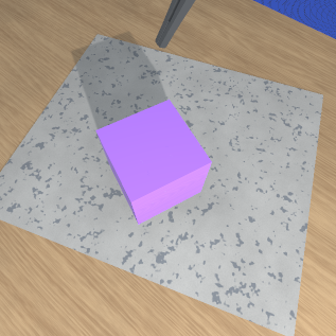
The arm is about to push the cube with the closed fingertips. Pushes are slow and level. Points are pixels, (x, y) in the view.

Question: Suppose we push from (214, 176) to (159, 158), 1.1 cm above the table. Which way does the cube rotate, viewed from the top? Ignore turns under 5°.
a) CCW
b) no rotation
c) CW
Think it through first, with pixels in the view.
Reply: In the view, it goes mostly left.
The center of mass is at (153, 164). Projected to the push's height, it's at (154, 173).
The push's line passes above the center of mass.
Pushing left, above the center of mass, turns it counterclockwise.
Answer: a
